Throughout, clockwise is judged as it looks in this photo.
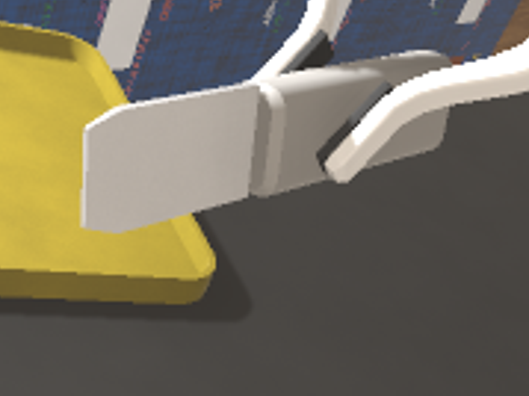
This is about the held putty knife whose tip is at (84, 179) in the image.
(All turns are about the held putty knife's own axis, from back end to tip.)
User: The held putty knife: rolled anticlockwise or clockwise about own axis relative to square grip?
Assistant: Anticlockwise
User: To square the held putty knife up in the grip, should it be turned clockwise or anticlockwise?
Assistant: Clockwise
